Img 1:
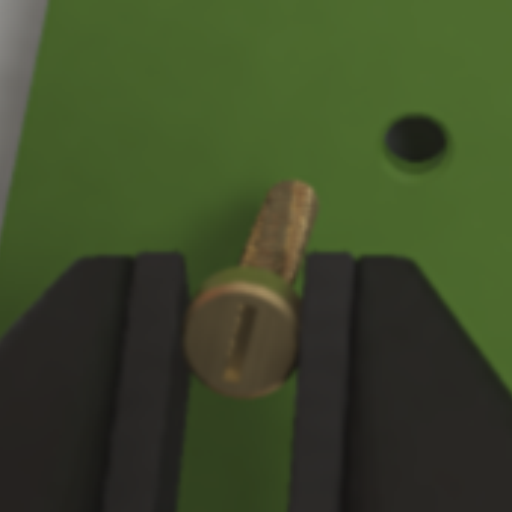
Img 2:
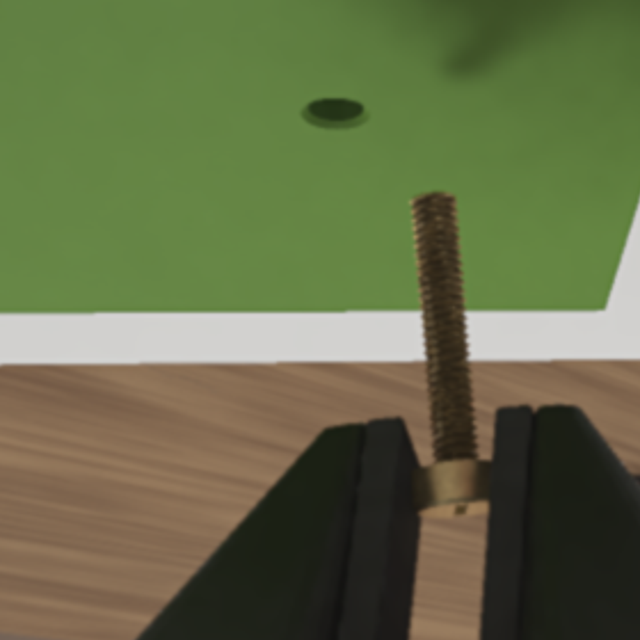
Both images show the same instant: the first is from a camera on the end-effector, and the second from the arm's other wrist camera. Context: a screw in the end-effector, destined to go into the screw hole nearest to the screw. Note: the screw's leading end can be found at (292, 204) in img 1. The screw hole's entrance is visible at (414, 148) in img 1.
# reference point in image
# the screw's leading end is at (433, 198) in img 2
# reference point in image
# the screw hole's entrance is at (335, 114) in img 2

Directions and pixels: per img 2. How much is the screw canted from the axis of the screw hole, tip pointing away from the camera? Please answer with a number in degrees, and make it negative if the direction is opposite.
-6
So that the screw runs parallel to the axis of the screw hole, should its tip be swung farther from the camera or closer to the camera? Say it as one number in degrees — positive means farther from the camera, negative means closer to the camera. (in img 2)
6
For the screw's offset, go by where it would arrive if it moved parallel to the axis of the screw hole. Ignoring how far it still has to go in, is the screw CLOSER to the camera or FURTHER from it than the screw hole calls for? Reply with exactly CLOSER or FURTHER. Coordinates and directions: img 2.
CLOSER
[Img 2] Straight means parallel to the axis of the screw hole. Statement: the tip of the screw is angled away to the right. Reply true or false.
false
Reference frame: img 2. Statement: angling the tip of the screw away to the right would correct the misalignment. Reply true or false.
true
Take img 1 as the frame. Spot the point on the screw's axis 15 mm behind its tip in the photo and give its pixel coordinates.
(254, 304)
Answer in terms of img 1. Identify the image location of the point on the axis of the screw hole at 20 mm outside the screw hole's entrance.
(404, 314)
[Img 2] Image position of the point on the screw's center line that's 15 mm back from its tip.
(453, 430)
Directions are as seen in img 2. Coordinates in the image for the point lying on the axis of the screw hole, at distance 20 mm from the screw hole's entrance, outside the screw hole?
(334, 406)
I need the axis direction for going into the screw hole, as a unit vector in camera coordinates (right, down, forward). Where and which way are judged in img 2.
[-0.06, -0.94, 0.35]
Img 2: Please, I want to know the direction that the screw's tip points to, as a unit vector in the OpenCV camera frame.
[-0.11, -0.96, 0.25]
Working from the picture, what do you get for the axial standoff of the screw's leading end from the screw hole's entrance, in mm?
7 mm
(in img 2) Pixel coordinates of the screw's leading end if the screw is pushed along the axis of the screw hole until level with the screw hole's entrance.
(431, 101)
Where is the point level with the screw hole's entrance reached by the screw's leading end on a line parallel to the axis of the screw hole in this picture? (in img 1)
(301, 152)
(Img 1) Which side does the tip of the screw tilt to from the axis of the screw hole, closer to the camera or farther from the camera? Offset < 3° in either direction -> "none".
Farther
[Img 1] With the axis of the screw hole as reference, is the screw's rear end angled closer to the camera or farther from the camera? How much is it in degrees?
Closer, 6°
